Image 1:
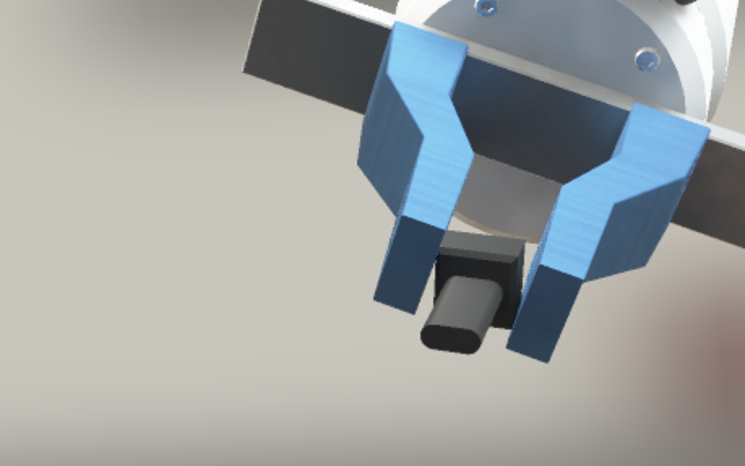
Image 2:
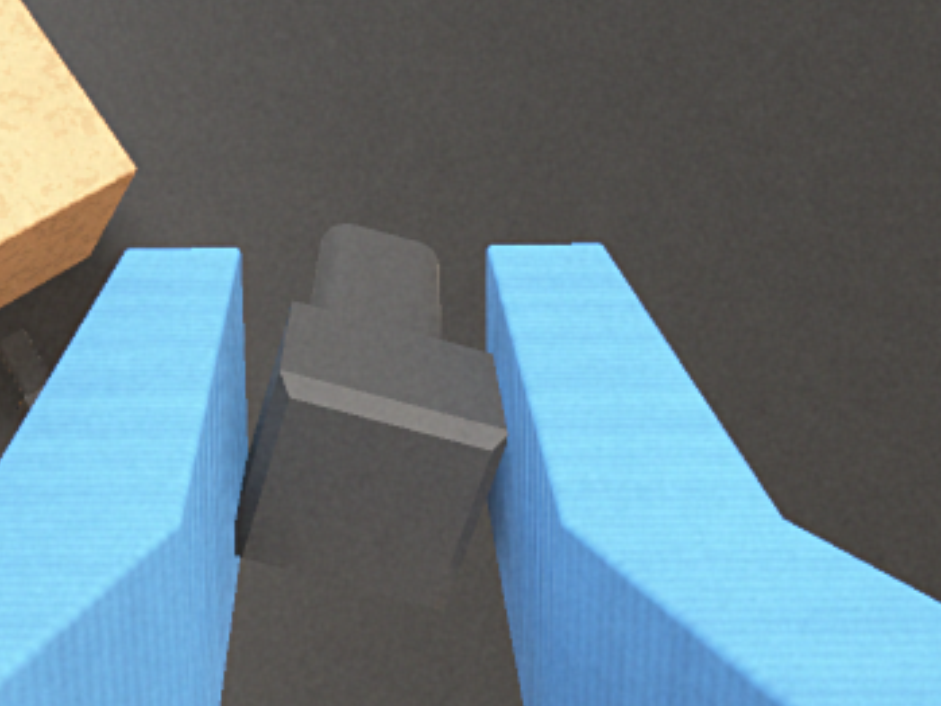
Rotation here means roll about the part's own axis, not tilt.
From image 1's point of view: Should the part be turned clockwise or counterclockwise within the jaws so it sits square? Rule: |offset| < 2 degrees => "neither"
clockwise
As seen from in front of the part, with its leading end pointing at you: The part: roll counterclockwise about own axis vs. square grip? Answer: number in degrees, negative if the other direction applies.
+16
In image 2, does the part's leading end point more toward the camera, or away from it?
away
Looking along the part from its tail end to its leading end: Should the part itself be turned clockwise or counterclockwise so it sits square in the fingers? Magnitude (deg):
16 degrees counterclockwise
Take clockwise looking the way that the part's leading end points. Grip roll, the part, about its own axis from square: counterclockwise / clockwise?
clockwise
